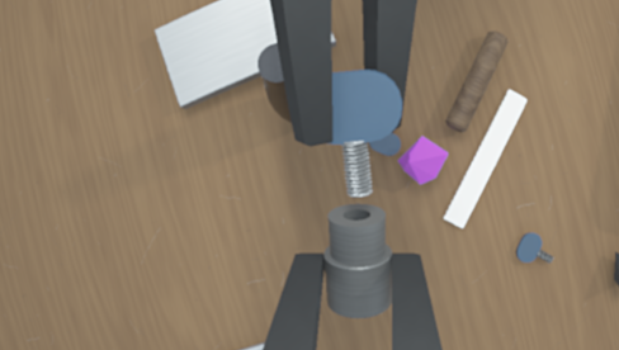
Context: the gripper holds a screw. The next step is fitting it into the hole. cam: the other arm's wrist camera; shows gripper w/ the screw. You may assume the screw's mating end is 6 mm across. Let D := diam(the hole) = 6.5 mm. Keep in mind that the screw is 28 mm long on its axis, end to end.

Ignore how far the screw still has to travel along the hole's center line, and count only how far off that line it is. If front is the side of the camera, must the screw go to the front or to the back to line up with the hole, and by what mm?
To the back, 1.9 mm.
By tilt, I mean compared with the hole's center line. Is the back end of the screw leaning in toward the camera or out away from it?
away
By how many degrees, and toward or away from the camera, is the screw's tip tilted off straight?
3 degrees, toward the camera.
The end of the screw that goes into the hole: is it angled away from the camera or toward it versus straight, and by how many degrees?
Toward the camera, 3°
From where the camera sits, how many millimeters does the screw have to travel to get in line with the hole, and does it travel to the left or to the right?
0.8 mm, to the left
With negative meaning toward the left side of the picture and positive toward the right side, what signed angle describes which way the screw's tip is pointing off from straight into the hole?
+4°
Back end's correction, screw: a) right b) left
a
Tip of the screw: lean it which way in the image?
Left
